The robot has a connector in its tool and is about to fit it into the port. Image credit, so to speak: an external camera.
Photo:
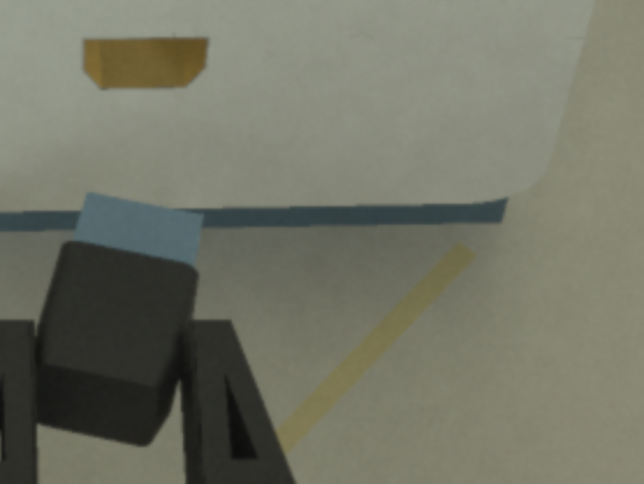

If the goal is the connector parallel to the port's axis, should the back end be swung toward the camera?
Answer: no
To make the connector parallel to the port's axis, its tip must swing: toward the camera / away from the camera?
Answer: toward
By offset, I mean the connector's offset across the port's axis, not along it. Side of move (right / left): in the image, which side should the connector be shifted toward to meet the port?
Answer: Right
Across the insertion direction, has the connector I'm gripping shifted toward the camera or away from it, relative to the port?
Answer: It has shifted away from the camera.
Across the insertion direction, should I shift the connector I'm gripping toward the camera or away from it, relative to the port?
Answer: I should shift it toward the camera.
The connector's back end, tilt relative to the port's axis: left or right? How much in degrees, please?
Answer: left, 13.0°
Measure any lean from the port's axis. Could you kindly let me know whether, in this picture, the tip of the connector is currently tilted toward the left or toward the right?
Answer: The tip is tilted toward the right.
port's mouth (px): [144, 63]
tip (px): [141, 231]
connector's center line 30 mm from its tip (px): [96, 397]
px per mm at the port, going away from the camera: 4.0
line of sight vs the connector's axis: 46.4°
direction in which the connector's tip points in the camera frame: [0.23, -0.64, 0.73]
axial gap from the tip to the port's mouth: 22.6 mm
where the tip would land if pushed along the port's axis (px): [134, 90]
